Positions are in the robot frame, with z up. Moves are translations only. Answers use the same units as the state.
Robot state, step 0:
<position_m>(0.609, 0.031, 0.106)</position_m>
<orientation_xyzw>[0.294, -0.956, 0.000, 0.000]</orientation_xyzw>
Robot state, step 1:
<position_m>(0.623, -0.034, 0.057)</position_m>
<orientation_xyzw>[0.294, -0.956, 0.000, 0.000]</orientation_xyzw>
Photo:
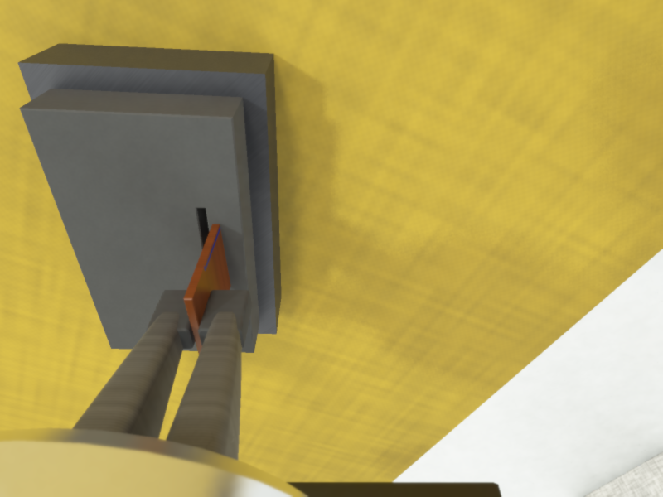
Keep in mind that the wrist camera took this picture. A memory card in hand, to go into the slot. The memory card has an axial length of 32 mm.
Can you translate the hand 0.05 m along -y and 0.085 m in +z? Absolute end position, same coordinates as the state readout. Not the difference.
(0.623, -0.084, 0.142)

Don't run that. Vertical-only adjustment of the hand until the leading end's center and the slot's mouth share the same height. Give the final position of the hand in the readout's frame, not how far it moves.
(0.623, -0.034, 0.057)

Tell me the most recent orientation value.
[0.294, -0.956, 0.000, 0.000]
